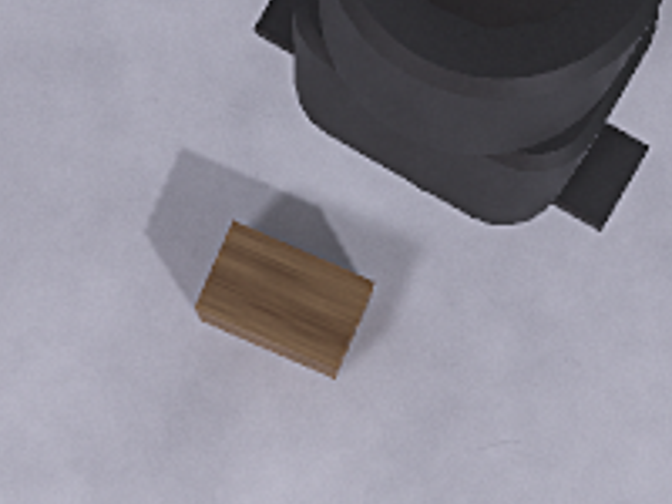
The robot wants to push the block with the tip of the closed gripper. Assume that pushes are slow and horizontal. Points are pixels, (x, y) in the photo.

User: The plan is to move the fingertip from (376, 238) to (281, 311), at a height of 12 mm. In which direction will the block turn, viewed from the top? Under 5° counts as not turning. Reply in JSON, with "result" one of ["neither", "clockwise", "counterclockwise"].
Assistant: {"result": "clockwise"}
